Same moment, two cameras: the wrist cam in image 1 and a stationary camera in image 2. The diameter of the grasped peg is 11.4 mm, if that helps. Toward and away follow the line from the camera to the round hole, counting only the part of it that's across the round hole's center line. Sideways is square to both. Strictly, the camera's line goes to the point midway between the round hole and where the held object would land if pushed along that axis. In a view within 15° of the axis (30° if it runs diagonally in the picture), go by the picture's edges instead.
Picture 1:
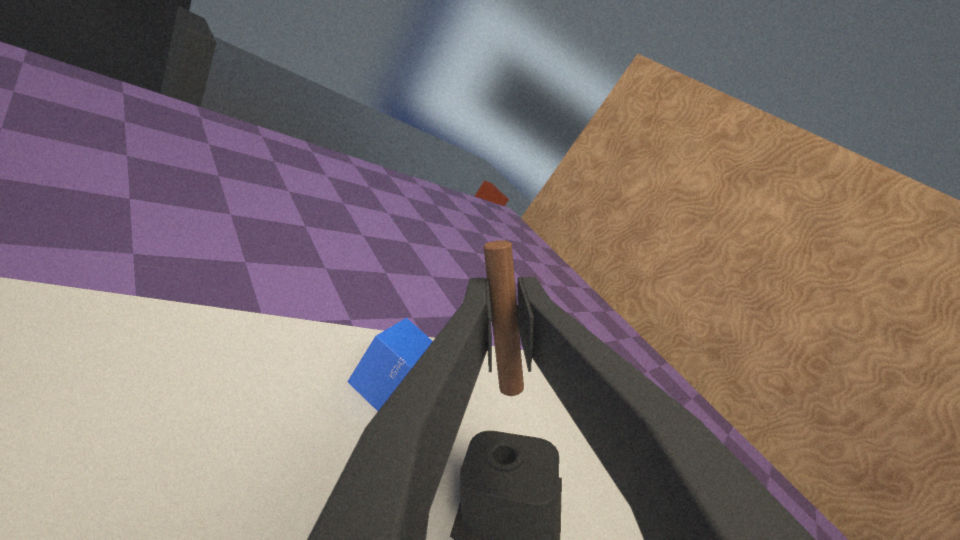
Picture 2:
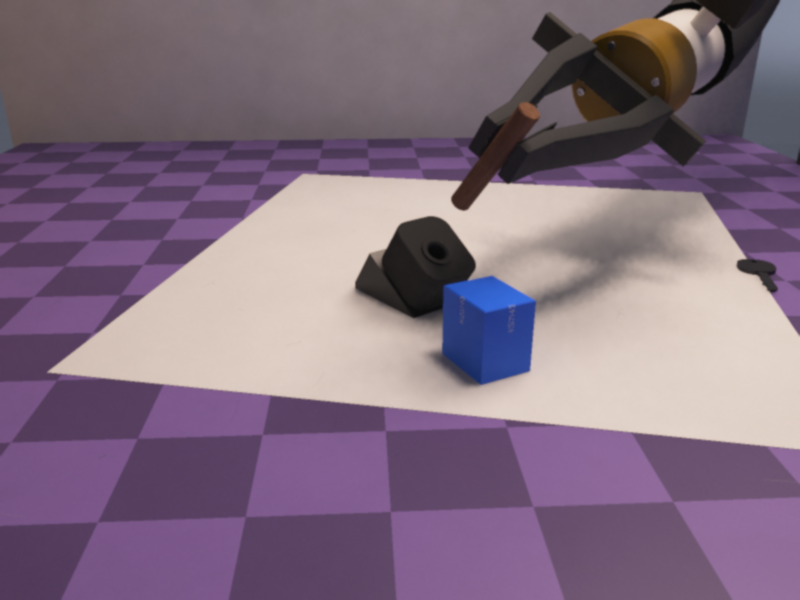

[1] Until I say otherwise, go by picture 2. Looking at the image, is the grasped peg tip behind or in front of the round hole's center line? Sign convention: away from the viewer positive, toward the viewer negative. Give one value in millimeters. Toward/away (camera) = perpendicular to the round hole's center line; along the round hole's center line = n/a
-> 0.6
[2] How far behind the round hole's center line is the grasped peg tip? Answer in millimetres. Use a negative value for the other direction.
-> 0.6
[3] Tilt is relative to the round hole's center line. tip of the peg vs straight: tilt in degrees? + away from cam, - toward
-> +2°
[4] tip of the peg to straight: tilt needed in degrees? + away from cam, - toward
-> -2°
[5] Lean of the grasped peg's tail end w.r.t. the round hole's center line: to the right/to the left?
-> Right
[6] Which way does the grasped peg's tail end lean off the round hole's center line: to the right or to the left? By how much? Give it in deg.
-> Right, 5°
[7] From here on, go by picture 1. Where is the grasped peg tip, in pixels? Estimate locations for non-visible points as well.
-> x=511, y=389
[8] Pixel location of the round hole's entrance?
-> x=504, y=453
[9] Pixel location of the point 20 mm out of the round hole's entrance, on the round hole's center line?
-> x=504, y=419
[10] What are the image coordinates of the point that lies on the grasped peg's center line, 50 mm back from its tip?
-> x=501, y=288
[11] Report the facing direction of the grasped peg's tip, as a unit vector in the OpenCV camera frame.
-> [0.11, 0.94, 0.32]
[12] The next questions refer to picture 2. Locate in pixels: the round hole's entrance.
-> x=437, y=250
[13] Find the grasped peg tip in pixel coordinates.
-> x=459, y=202
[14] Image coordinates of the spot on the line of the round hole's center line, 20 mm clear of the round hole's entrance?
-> x=451, y=227
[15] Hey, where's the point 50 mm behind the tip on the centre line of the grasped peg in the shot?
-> x=508, y=138
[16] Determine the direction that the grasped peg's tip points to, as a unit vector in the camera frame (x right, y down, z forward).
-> [-0.41, 0.50, 0.76]
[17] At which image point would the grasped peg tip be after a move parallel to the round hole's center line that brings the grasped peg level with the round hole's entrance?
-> x=433, y=247
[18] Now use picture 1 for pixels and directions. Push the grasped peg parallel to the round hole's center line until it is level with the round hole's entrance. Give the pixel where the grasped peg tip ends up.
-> x=510, y=452
